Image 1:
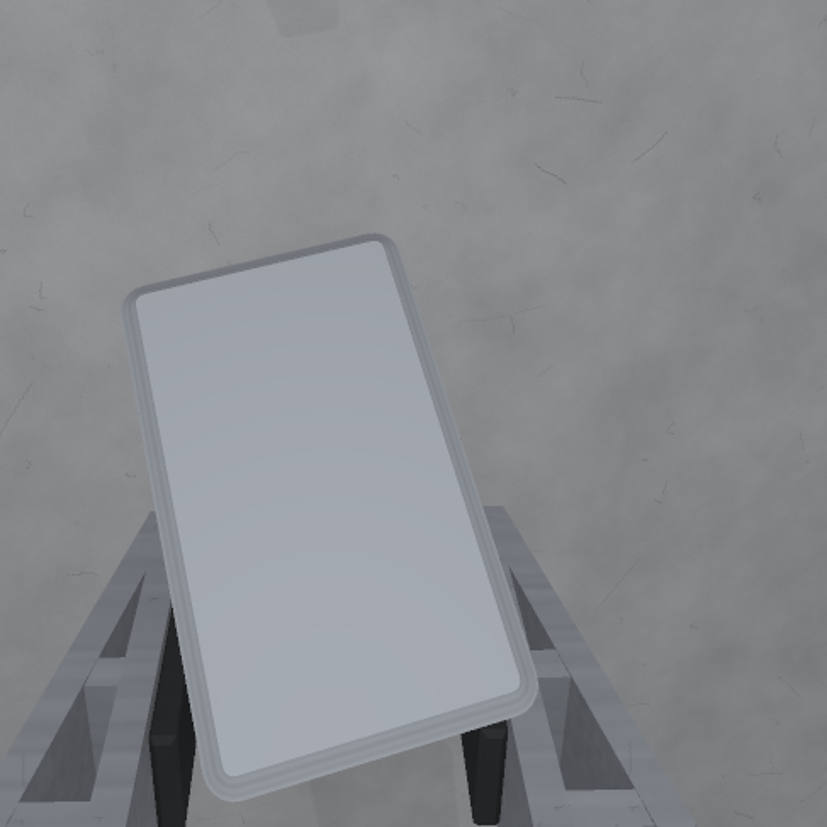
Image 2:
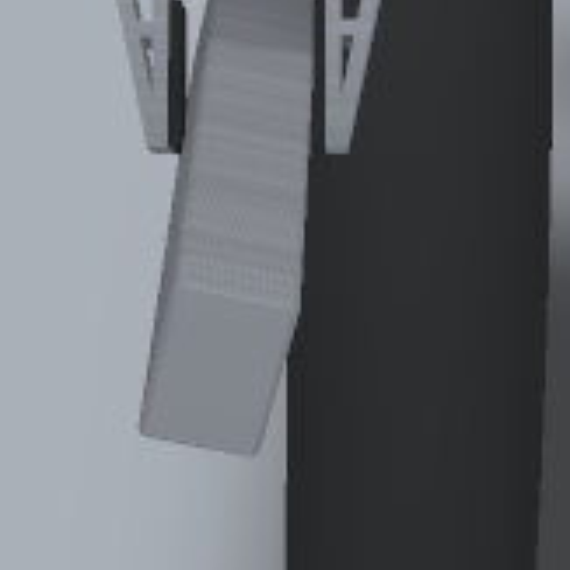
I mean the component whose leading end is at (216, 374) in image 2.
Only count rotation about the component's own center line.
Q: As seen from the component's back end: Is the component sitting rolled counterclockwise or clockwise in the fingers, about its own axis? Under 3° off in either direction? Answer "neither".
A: counterclockwise
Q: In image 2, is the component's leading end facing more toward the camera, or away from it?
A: toward
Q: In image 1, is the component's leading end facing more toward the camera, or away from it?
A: away
